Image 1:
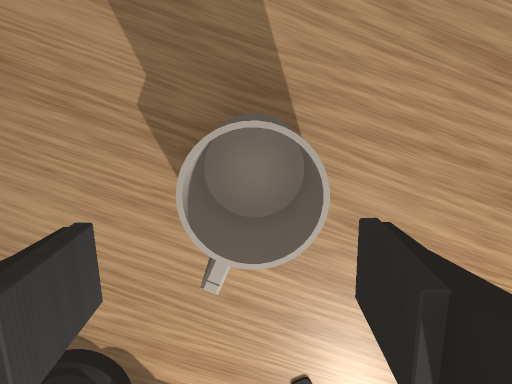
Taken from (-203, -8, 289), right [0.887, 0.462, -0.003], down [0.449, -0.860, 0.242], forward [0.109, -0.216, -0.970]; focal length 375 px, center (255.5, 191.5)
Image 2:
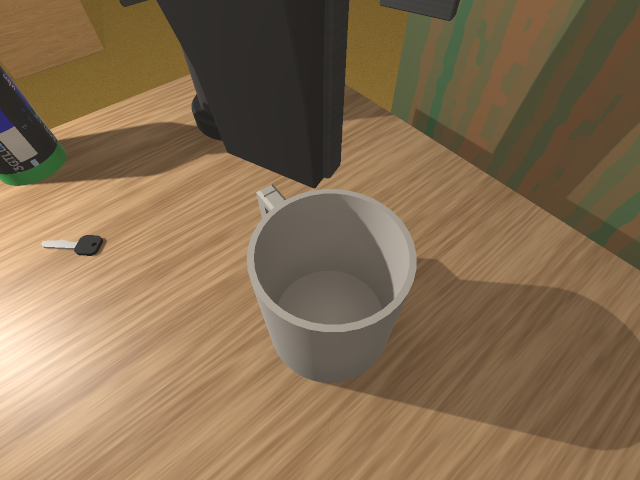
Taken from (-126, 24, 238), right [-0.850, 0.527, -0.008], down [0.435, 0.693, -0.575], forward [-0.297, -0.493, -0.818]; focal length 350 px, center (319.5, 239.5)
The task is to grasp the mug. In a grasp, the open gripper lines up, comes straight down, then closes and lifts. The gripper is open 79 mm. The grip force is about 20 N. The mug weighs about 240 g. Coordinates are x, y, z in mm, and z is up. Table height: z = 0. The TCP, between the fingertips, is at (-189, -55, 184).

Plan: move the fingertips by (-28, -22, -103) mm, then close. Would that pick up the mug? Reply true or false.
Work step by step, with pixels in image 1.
Open fingertips: (112, 197) and (249, 194)
Their height above the table: 81 mm
Way in: clear.
The fingers overlap it by 10 mm from their tips.
Width at the pads: 5 mm
Once gripped, the pads press on it about 10° from head-on.
Weight: about 240 g
Center of mass: (250, 186), 38 mm horizontally from the middle of where it's gripped
The pads can hold that.
Answer: true

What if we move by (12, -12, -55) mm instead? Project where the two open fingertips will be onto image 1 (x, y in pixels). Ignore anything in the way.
(162, 244) and (334, 241)

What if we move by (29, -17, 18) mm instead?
(148, 383) and (432, 380)

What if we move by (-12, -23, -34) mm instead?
(85, 262) and (280, 259)

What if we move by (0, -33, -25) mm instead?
(93, 306) and (295, 303)

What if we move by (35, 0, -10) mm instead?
(205, 294) and (436, 290)

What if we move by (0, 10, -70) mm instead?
(166, 183) and (330, 180)
